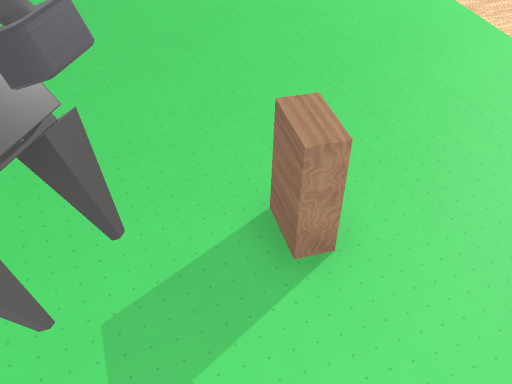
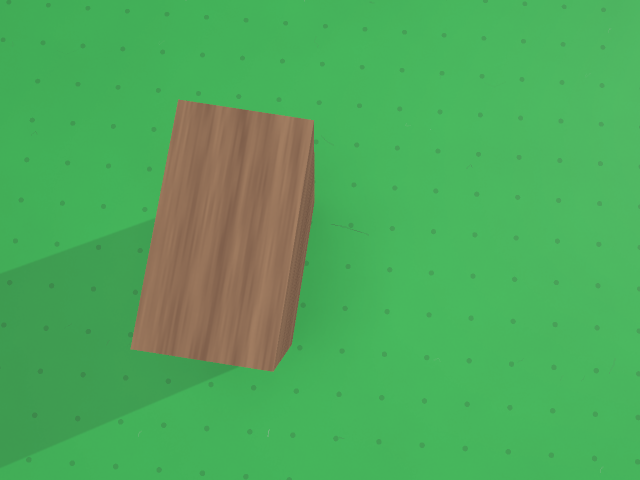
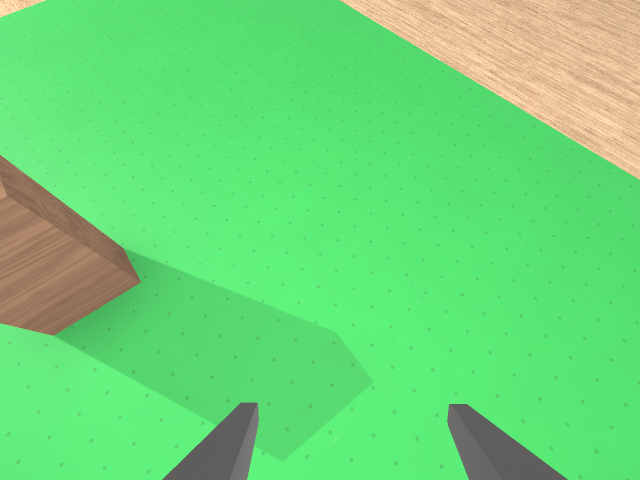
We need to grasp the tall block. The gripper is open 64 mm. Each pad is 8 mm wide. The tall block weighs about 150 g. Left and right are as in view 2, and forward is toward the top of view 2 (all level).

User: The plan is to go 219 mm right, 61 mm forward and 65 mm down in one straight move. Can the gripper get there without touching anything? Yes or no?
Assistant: No
